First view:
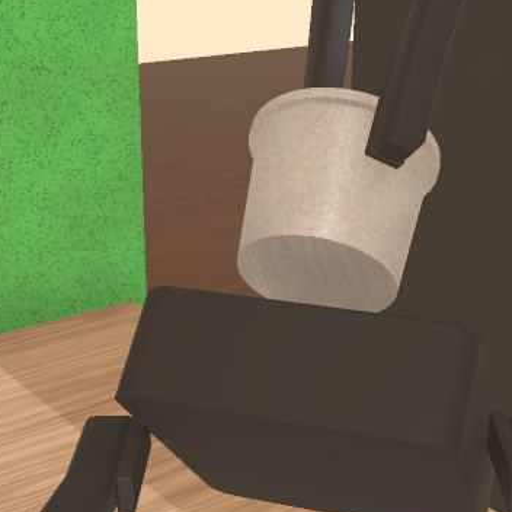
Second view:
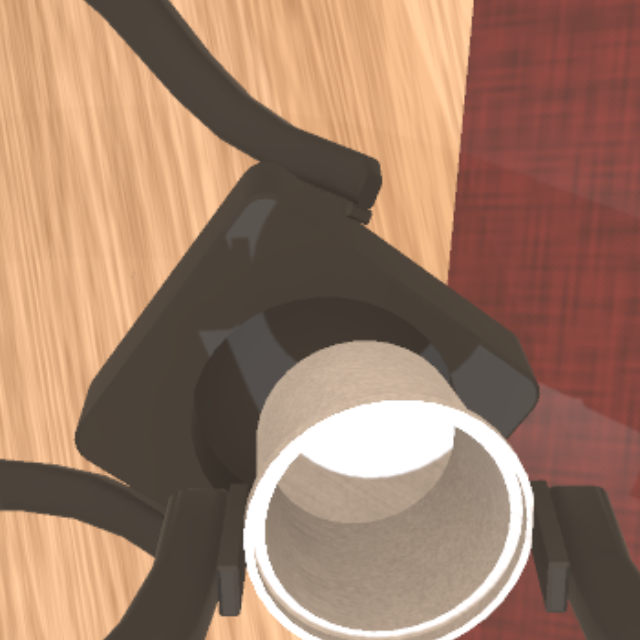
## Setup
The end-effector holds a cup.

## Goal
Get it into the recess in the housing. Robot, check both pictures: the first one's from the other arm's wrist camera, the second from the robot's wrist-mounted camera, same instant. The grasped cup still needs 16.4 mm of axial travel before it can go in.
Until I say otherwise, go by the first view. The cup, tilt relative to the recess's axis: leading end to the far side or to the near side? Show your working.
Leading end at (316, 278)
20 mm back along its center line: (338, 180)
If it were straight, that would be at (342, 176)
The difference has a component of 4.4 px to the far side
At about 2.77 px/mm, that's 4.4 / 2.77 = 1.6 mm
Its rear end leans asin(1.6 / 20) = 5° that way, so its leading end points to the near side
Answer: Near side
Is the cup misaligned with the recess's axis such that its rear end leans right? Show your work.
Leading end at (316, 278)
20 mm back along its center line: (338, 180)
If it were straight, that would be at (342, 176)
The difference has a component of 3.4 px left
At about 5.7 px/mm, that's 3.4 / 5.7 = 0.6 mm
Its rear end leans asin(0.6 / 20) = 2° that way, so its leading end points right
Answer: No
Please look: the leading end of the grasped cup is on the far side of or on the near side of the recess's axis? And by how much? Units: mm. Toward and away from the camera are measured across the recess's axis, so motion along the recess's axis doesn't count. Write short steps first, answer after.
The first view: leading end at (316, 278), recess at (335, 375)
The second view: leading end at (359, 436), recess at (325, 423)
Let g be the gap along the axis, d the offset away from the first view's camera, and s the offset to the right in the first view
s ≈ -6.8 mm
In the first view it looks 15.1 mm out along the axis: 0.95 g - 0.32 d - 0.01 s = 15.1
In the second view it looks 4.4 mm across the axis (right is positive): 0.91 d - 0.41 s = 4.4
Solving: g = 16.4 mm, d = 1.8 mm
Answer: Far side, 1.8 mm
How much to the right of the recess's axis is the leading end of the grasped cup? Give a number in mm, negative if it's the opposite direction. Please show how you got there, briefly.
Leading end at (316, 278), recess at (335, 375)
Gap along the axis ≈ 16.4 mm
Pushed straight in, it lands at (293, 369)
Its miss has a component of 42.0 px left
Scale that way ≈ 6.18 px/mm
Offset = 42.0 / 6.18 = 6.8 mm
Answer: -6.8
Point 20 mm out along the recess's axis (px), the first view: (361, 265)
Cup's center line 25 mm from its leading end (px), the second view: (389, 528)
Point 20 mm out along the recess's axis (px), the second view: (330, 487)
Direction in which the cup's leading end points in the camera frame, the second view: [-0.15, -0.42, 0.89]
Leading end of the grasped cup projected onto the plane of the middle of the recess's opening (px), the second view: (353, 386)
